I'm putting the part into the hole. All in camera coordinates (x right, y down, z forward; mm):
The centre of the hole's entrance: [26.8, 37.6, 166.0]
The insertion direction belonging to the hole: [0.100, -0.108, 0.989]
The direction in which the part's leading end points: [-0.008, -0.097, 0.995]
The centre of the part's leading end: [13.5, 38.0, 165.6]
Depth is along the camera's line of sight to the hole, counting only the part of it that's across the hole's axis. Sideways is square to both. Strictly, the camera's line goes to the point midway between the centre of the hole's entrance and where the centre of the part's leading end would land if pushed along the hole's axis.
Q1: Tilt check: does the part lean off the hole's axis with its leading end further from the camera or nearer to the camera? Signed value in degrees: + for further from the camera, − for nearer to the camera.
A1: 0
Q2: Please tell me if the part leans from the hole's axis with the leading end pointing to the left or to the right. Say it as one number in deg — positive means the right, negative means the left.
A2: -6
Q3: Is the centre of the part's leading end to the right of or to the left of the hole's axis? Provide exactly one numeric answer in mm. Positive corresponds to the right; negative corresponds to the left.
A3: -13.2
